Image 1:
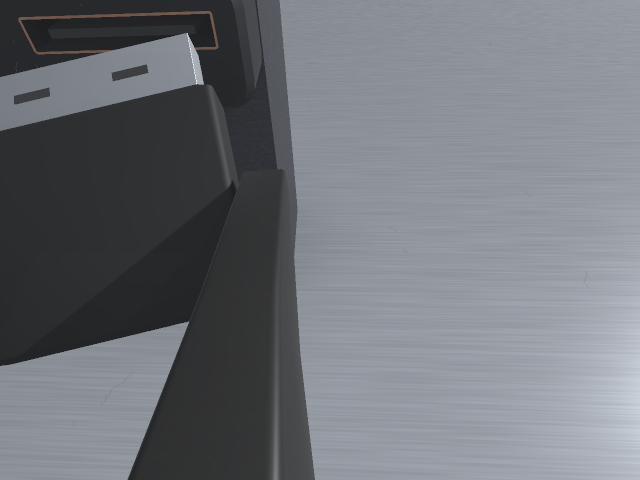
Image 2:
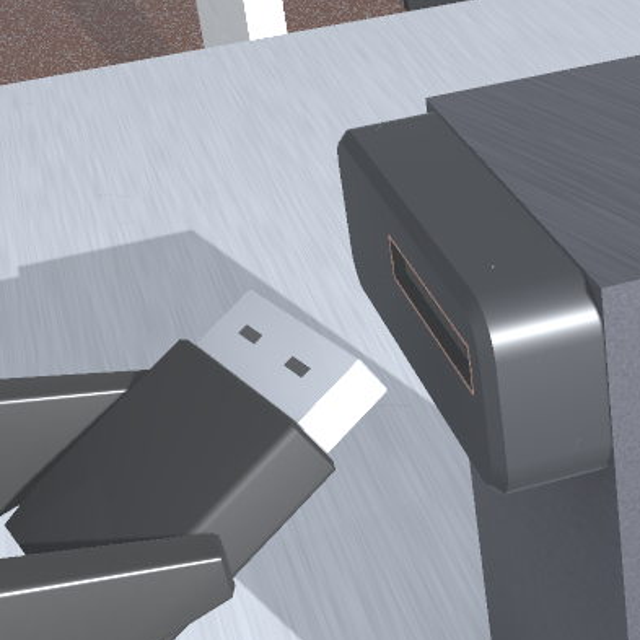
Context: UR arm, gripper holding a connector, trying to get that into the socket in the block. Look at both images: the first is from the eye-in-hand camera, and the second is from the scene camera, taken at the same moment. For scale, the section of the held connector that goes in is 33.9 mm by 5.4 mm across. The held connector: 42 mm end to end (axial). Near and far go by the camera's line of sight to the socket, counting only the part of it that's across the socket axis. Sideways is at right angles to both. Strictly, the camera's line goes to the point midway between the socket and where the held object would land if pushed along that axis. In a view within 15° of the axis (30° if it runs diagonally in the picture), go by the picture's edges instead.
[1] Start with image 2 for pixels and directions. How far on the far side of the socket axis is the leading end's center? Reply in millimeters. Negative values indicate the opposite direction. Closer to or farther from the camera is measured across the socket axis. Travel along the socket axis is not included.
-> 0.1
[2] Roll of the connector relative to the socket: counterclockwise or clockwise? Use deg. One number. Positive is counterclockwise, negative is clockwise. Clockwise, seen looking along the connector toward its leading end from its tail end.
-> 4
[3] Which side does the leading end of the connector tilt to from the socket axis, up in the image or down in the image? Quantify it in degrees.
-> up, 33 degrees
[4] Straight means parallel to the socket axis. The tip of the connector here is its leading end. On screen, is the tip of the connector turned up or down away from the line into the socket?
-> up
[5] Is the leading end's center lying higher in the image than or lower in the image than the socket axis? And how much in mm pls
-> 0.0 mm
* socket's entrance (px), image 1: (120, 33)
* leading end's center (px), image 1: (88, 68)
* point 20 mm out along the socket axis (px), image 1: (73, 85)
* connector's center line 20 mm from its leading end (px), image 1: (101, 184)
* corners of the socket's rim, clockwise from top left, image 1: (20, 19), (209, 13), (216, 46), (37, 52)
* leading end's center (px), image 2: (315, 336)
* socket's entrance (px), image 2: (428, 309)
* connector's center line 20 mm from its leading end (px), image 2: (197, 457)
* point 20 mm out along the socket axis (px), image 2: (268, 347)
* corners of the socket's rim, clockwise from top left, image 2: (389, 237), (467, 348), (472, 391), (394, 276)
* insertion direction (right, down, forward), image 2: [0.94, -0.22, 0.25]
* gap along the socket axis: 14.3 mm
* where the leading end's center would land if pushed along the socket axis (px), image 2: (428, 309)
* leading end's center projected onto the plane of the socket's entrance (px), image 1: (119, 33)
